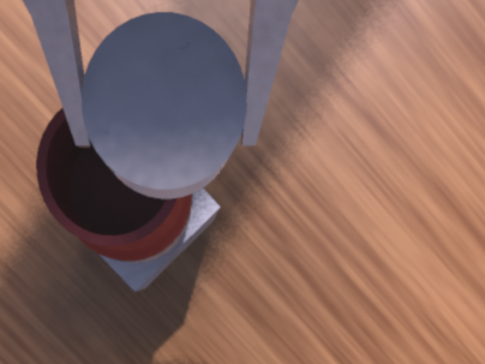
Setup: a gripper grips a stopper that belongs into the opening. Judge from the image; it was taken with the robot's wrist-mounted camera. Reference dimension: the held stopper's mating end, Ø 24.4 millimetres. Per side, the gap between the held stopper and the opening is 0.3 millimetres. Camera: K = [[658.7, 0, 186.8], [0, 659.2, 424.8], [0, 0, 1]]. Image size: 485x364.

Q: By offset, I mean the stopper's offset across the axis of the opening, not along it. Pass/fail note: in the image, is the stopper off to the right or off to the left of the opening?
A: Off to the right

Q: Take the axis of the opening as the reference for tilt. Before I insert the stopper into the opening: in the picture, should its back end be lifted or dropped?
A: Dropped

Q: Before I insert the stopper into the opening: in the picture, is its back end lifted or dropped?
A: Lifted

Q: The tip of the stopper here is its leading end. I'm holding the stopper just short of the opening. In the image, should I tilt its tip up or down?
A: Up

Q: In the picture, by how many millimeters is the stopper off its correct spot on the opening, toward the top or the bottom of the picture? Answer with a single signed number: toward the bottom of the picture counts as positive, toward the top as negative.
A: -4.5 mm
